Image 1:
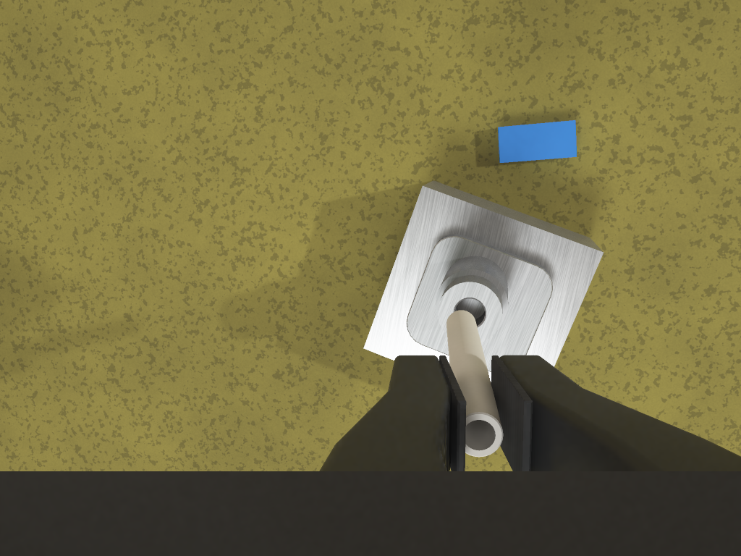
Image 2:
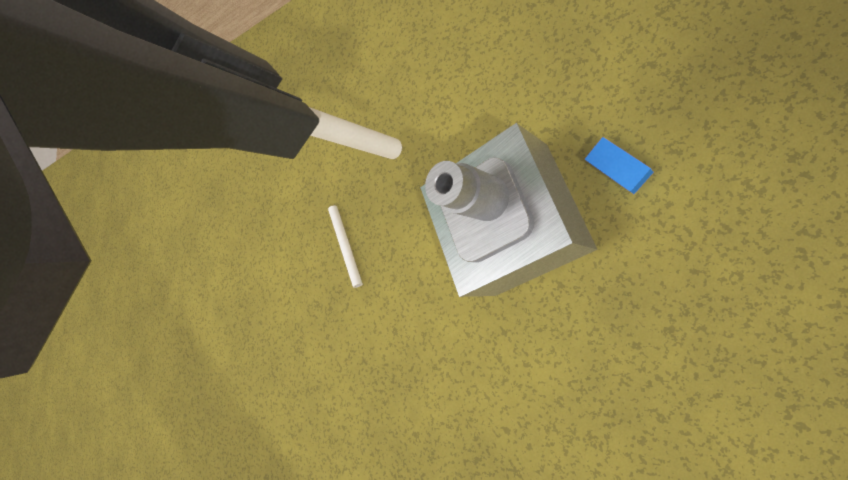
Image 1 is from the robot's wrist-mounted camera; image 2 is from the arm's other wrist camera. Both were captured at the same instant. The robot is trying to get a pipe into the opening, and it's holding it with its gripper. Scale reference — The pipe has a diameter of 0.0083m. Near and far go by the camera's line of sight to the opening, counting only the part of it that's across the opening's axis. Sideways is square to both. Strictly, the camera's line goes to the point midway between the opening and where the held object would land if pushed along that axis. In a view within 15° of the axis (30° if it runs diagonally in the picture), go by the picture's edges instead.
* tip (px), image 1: (461, 324)
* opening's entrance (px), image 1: (469, 313)
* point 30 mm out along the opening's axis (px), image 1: (465, 336)
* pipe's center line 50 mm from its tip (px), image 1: (470, 382)
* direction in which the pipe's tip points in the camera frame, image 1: [0.08, -0.18, 0.98]
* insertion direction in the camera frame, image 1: [0.18, -0.18, 0.97]
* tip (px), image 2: (393, 148)
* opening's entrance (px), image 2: (443, 183)
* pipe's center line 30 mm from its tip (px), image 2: (341, 131)
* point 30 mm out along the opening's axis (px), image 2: (404, 169)
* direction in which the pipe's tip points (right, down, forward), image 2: [0.54, 0.02, 0.84]
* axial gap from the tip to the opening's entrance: 43.1 mm
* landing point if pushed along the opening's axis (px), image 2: (451, 171)
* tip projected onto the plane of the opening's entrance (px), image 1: (468, 293)

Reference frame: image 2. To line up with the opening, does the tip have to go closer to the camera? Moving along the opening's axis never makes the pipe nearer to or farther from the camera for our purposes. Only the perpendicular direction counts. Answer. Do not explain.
no

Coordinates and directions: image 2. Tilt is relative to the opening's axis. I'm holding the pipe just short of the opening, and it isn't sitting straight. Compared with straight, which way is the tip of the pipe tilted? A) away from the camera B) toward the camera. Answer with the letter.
A

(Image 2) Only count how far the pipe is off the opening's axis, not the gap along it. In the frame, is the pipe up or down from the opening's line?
It's up from the line in the frame.

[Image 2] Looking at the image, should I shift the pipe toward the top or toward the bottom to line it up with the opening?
Shift it toward the bottom of the image.

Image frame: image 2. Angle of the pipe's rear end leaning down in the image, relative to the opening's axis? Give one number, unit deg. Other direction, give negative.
2

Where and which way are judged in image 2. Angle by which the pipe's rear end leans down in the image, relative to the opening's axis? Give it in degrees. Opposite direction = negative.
2

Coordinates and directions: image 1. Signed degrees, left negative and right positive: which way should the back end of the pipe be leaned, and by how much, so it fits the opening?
-6°

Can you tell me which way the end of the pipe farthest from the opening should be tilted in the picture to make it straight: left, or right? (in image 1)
Left

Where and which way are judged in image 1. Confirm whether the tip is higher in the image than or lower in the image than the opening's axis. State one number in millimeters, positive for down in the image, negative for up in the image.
-6.8

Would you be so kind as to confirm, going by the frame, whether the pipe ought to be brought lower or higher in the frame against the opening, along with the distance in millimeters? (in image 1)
Lower, 6.8 mm
